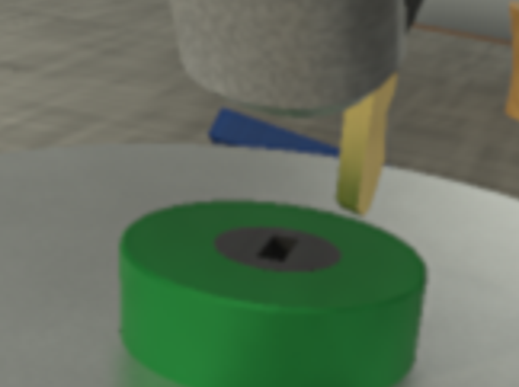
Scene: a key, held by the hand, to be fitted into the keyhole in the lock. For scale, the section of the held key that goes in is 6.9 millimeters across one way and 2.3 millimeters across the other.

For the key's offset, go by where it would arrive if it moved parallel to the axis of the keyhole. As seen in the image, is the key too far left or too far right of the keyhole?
Too far right

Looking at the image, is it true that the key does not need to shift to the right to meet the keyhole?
Yes

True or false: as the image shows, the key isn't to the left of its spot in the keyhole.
True

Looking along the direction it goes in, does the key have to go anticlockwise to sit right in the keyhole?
Yes

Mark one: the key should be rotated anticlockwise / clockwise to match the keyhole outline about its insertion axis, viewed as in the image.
anticlockwise

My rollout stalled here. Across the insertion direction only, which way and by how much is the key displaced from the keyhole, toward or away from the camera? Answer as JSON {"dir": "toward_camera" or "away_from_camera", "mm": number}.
{"dir": "toward_camera", "mm": 1.7}

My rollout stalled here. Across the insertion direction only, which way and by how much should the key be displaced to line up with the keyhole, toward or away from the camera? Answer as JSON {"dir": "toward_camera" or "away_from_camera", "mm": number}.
{"dir": "away_from_camera", "mm": 1.7}

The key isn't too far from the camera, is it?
No, it isn't.

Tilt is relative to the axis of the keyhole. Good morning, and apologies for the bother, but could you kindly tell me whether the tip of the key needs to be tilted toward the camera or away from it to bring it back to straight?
Toward

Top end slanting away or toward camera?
toward
